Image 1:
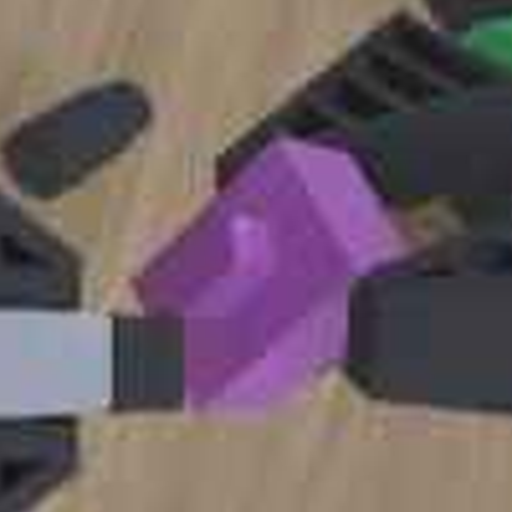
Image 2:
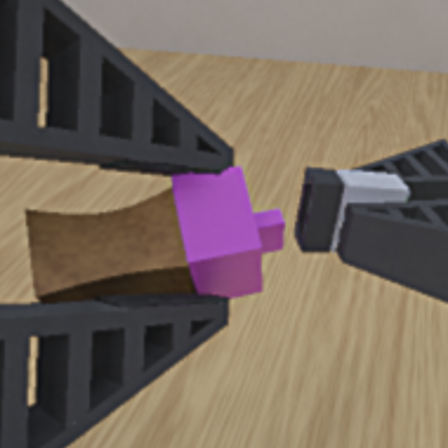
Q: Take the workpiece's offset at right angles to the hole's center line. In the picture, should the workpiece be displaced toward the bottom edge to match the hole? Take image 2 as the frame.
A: No
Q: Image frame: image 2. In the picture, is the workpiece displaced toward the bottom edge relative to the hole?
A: Yes
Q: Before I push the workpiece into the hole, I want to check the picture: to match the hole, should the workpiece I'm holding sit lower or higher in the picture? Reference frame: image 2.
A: higher
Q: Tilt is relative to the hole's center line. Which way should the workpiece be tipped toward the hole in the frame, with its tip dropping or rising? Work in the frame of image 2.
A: dropping
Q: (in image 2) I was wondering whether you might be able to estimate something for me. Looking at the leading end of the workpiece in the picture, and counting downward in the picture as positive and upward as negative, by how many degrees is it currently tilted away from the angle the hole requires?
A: -14°
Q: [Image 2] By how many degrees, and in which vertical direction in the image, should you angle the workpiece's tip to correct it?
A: 14° down
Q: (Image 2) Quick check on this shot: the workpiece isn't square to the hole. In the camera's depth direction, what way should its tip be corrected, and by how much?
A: Away from the camera, 7°
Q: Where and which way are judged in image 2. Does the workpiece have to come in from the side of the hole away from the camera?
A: No
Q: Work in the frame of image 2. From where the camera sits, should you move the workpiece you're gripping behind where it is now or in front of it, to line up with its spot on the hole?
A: Behind
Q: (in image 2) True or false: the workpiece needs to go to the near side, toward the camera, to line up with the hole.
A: False
